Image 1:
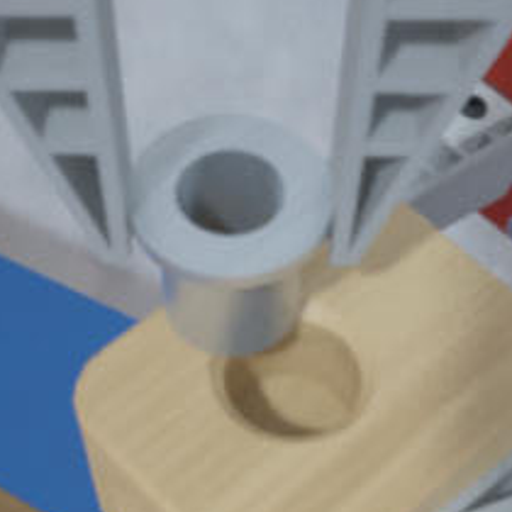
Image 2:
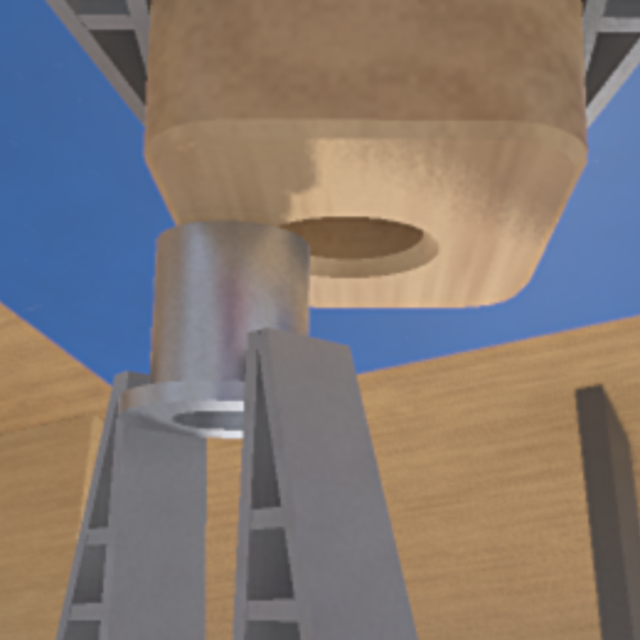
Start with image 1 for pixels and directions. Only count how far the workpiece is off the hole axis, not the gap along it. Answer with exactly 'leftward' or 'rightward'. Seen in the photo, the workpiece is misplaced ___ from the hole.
leftward

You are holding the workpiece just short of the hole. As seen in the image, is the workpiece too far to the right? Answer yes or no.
No

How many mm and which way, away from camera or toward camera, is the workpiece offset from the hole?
9.5 mm away from the camera.
